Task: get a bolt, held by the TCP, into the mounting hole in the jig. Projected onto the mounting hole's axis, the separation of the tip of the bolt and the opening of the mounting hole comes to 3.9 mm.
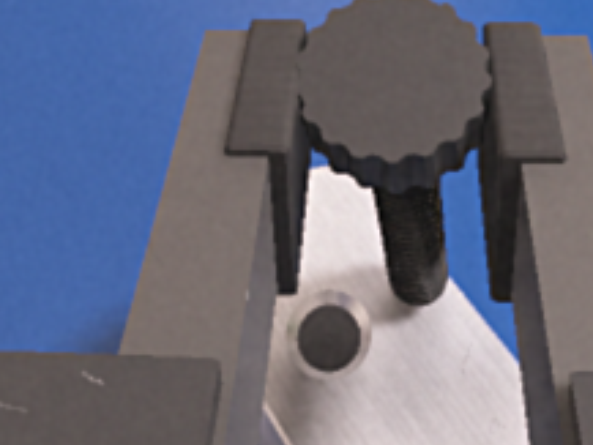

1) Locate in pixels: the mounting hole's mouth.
[328, 333]
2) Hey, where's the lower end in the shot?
[418, 276]
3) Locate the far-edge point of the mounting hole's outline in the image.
[328, 300]
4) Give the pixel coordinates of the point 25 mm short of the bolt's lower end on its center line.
[408, 204]
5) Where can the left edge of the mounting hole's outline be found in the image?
[296, 334]
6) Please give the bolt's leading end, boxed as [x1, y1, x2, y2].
[388, 247, 448, 307]
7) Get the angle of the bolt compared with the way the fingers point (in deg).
72.3
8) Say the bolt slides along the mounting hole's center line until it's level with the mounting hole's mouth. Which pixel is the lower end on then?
[417, 286]
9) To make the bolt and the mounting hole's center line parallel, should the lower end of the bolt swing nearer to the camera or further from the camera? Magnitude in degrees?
0.6 deg further
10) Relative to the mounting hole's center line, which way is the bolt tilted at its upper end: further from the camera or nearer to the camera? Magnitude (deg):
0.6 deg further
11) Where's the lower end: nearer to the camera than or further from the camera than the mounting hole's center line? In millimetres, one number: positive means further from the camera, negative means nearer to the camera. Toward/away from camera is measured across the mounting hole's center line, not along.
7.1
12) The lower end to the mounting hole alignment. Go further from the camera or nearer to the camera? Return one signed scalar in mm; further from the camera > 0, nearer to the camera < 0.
-7.1
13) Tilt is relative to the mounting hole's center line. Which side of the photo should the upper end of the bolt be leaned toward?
The right.
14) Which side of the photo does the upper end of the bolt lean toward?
The left.
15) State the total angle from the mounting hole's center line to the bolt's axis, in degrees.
4.1
